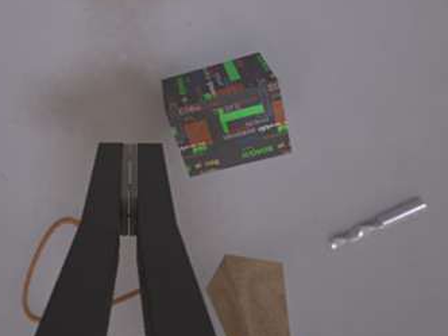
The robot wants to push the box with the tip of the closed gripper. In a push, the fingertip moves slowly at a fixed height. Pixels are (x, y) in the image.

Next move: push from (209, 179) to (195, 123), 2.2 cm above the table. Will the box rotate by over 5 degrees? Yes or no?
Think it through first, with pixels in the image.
In the image, it goes mostly up.
The center of mass is at (224, 115). Projected to the push's height, it's at (226, 121).
The push's line passes left of the center of mass.
Pushing up, left of the center of mass, turns it clockwise.
Answer: Yes
